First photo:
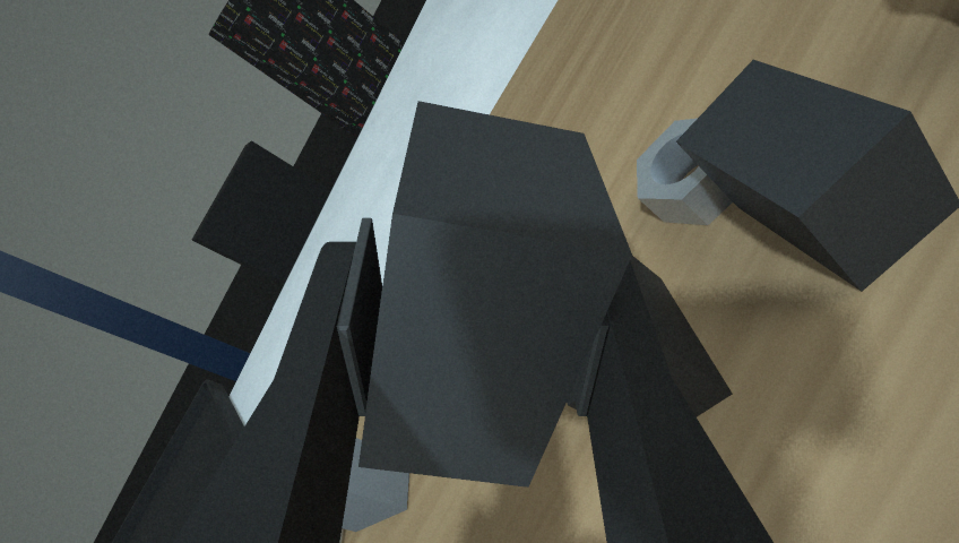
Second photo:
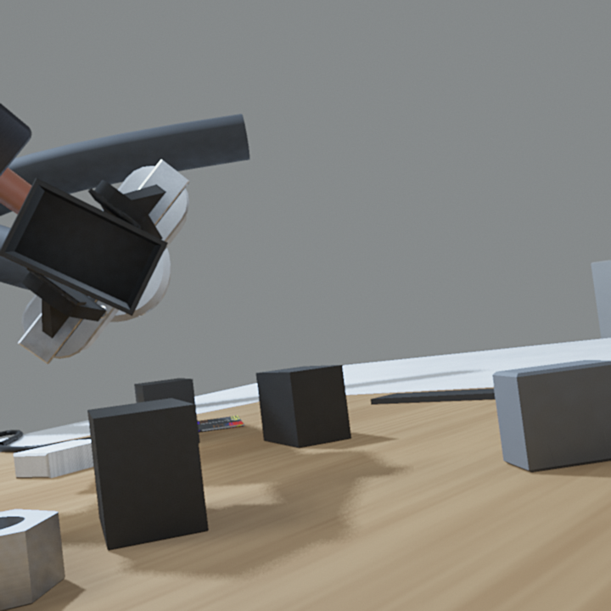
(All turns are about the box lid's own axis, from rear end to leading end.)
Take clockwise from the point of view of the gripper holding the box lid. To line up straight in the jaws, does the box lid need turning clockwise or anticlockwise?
Anticlockwise
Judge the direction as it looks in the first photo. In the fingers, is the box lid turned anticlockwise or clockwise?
Clockwise
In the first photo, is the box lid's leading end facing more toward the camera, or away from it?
Away
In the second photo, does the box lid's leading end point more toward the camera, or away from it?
Toward
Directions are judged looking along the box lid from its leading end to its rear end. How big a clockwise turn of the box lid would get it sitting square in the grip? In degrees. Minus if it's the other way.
+11
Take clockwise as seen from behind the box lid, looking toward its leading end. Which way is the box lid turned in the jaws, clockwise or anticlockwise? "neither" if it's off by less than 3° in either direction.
Clockwise
